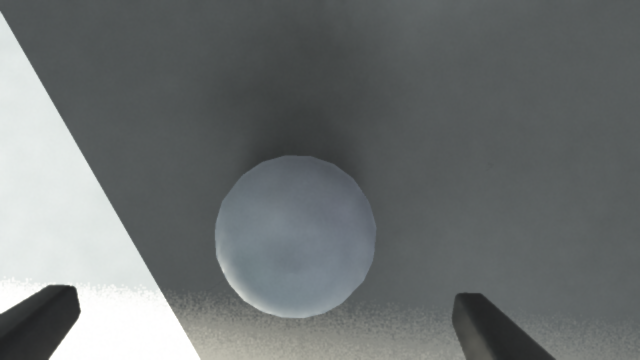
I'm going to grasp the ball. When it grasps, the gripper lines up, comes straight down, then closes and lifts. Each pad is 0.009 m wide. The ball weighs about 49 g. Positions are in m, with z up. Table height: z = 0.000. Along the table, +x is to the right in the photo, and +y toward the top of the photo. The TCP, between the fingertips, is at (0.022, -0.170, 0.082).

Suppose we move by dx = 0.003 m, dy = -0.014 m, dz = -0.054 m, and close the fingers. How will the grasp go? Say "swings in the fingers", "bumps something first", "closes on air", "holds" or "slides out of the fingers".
holds

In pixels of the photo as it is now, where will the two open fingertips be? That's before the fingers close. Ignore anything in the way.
(182, 236) and (412, 241)
